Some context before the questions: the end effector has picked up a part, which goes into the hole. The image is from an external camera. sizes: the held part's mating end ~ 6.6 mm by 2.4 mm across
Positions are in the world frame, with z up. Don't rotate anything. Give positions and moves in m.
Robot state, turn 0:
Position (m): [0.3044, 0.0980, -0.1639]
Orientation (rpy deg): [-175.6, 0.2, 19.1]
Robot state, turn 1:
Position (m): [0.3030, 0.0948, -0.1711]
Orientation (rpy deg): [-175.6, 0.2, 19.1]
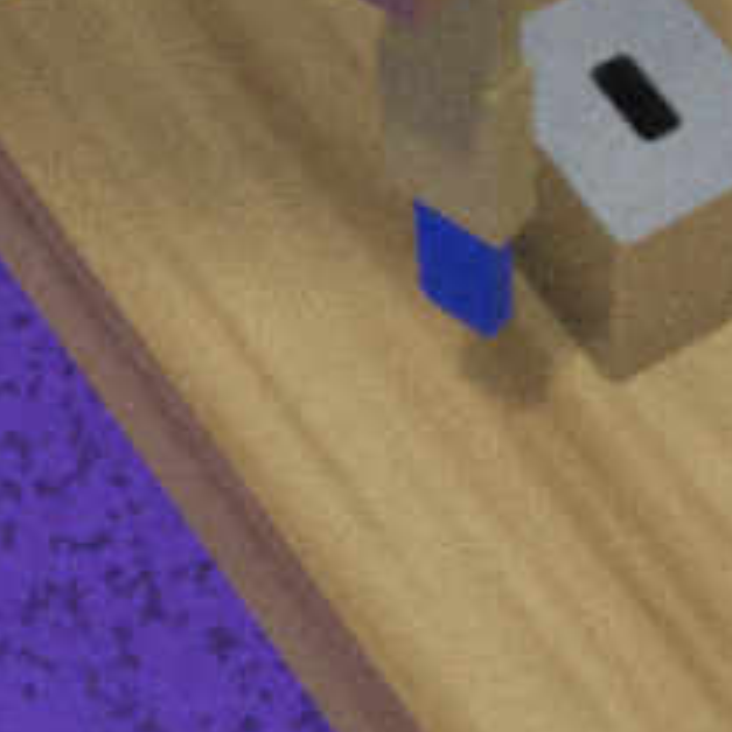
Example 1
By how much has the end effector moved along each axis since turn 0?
[-0.0014, -0.0032, -0.0072]

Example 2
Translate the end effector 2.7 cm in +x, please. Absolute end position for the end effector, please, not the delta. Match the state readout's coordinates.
[0.3300, 0.0948, -0.1711]

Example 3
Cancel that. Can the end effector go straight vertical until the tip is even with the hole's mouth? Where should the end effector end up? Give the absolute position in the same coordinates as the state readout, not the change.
[0.3030, 0.0948, -0.1760]
